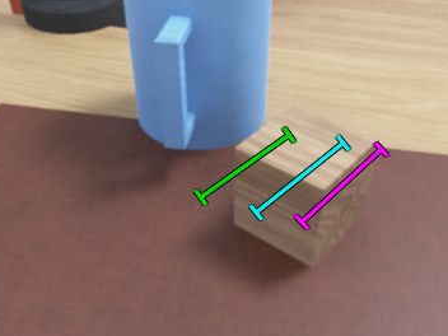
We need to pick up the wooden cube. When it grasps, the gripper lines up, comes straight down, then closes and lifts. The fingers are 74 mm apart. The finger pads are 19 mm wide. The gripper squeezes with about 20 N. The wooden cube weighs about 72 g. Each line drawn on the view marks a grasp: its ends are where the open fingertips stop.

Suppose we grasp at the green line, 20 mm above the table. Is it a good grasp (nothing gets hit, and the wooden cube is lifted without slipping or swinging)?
No.
